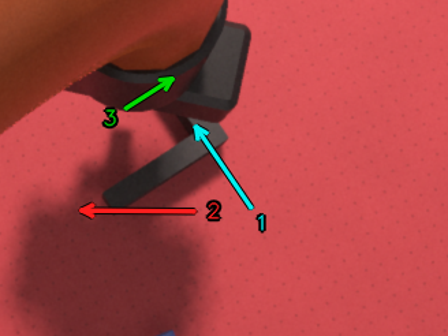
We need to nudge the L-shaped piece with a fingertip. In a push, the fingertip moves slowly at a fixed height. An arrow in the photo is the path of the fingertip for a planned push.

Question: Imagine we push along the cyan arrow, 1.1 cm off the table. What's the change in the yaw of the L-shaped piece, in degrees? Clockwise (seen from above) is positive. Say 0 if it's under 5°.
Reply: -27

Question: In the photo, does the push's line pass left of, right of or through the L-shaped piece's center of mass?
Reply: Right of it

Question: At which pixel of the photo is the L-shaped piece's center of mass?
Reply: (171, 143)

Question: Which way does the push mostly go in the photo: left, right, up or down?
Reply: up

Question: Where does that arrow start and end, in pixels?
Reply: From (251, 207) to (196, 127)
